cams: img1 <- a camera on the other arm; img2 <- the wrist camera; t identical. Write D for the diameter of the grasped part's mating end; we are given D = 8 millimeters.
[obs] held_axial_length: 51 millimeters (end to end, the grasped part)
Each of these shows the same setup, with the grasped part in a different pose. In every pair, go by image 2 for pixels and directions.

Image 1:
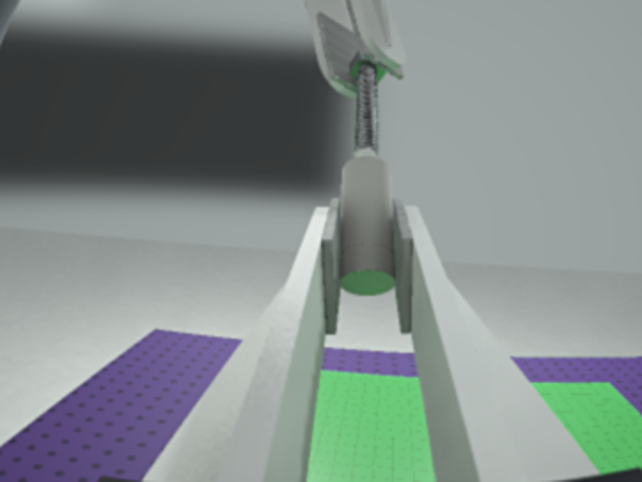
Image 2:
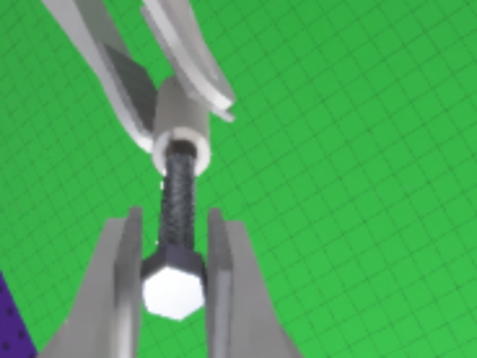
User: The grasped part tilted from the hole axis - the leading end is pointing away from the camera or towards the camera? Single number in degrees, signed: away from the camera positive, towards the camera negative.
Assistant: -1

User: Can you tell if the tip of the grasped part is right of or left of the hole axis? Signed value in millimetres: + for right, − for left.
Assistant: -0.1

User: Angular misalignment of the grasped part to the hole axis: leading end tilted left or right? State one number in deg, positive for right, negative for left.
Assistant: 1
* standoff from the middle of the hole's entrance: 6.3 mm

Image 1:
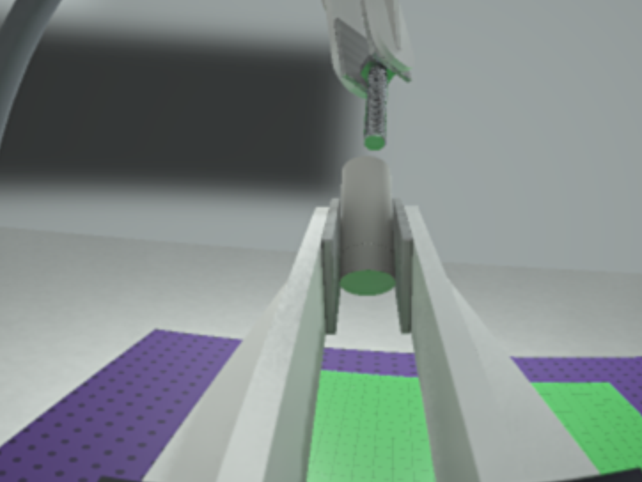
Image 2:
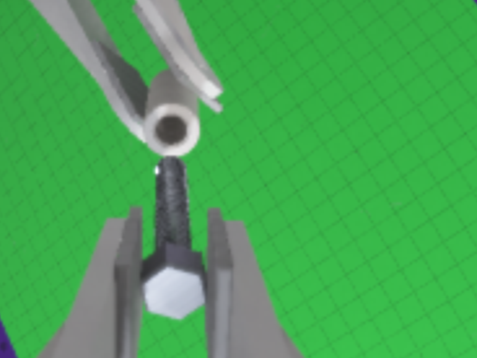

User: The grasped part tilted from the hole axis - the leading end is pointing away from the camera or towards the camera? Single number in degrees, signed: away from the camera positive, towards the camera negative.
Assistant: -6

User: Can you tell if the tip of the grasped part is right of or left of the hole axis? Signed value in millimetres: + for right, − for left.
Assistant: 0.3

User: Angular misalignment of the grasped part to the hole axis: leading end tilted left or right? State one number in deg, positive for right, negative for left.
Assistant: -2
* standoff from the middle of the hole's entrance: 15.9 mm
